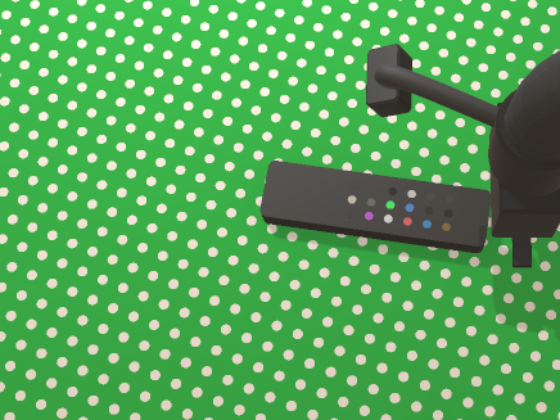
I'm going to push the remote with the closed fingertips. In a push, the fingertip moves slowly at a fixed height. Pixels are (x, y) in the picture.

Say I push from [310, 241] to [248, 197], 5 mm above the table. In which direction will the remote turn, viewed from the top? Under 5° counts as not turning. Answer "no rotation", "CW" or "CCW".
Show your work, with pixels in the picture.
In the picture, it goes mostly left.
The center of mass is at [376, 207].
The push's line passes below the center of mass.
Pushing left, below the center of mass, turns it clockwise.
Answer: CW
